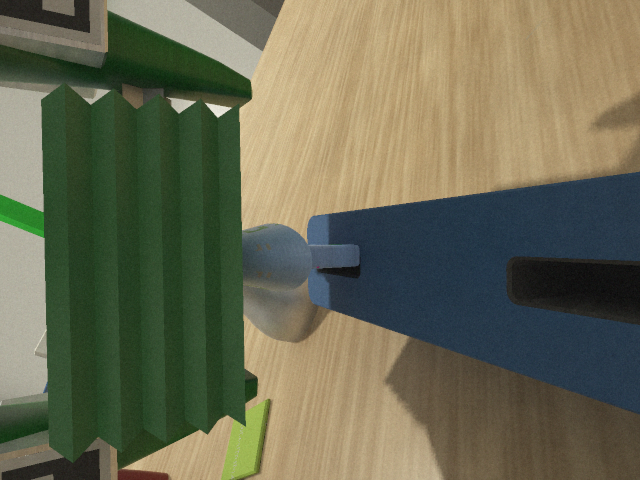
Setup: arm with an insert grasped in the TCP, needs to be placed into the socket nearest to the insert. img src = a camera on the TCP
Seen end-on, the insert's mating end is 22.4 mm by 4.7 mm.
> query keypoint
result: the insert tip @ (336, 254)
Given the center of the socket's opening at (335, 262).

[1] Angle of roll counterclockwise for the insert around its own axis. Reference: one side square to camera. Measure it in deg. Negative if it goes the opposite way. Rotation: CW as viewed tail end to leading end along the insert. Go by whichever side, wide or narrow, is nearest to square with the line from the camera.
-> -3

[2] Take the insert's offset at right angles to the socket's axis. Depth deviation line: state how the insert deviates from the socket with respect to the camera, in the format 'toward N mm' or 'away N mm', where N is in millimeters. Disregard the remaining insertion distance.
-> toward 2 mm

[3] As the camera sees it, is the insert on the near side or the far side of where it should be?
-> the near side

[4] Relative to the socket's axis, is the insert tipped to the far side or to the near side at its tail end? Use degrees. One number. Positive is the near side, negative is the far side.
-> 2

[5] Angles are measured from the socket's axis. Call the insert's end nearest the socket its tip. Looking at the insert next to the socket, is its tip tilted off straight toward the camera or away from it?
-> Its tip is tilted off away from the camera.
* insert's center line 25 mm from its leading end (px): (231, 258)
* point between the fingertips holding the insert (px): (248, 238)
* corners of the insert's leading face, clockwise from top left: (316, 244), (359, 245), (359, 265), (317, 261)
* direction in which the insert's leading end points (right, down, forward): [0.90, -0.02, 0.43]
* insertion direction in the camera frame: [0.91, -0.02, 0.41]
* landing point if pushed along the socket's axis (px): (339, 254)
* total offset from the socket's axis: 3 mm
